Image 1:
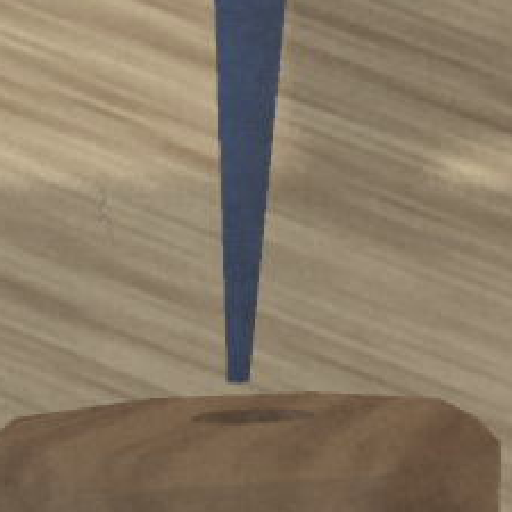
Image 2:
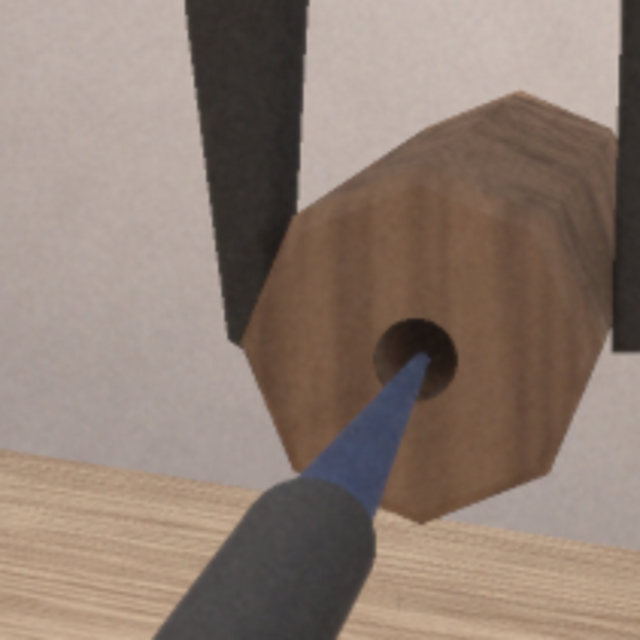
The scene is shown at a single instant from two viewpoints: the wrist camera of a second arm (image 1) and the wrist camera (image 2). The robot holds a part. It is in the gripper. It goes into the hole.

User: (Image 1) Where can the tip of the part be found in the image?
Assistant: (238, 382)
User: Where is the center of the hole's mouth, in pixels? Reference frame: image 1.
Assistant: (253, 416)
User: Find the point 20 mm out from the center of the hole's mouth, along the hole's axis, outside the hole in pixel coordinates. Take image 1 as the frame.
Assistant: (269, 167)
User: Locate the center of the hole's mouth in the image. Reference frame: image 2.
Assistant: (415, 359)
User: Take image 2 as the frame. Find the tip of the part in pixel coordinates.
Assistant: (421, 360)
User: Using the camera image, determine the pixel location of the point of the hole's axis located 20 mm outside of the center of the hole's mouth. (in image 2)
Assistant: (373, 415)
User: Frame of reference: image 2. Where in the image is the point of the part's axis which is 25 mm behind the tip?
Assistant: (376, 433)
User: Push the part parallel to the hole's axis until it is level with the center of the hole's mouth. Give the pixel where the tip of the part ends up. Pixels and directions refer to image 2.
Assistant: (426, 353)
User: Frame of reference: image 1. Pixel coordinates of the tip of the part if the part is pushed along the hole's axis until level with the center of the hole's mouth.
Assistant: (235, 417)
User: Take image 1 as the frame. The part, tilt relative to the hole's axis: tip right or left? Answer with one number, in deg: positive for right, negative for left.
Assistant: 2
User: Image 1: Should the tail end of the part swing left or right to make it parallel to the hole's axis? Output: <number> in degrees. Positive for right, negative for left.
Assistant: 2
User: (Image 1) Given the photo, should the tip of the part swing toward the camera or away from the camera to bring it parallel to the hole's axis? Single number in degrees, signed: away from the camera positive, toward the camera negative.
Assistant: 1
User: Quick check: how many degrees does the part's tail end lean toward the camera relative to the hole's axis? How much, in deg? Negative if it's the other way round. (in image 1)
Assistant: -1
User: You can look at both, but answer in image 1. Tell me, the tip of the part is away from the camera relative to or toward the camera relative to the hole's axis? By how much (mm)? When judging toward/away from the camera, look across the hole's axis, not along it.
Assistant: 0.3 mm toward
